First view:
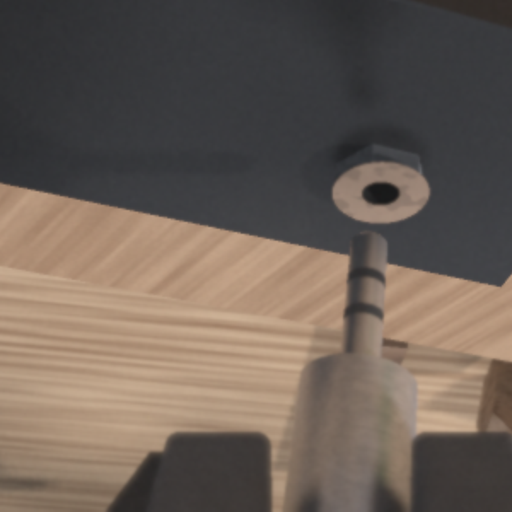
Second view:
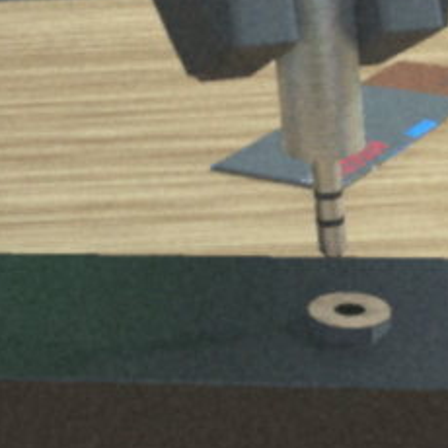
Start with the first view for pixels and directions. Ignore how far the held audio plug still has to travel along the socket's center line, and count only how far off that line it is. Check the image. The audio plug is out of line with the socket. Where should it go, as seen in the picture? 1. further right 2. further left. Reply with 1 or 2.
1
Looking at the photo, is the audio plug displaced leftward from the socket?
Yes
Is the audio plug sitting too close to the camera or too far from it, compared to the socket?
Too close
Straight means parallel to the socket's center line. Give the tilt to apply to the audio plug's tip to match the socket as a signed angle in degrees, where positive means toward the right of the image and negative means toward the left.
-5°
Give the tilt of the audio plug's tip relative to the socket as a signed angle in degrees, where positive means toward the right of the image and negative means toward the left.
+5°
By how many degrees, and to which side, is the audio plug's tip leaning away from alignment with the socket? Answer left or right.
5 degrees, right
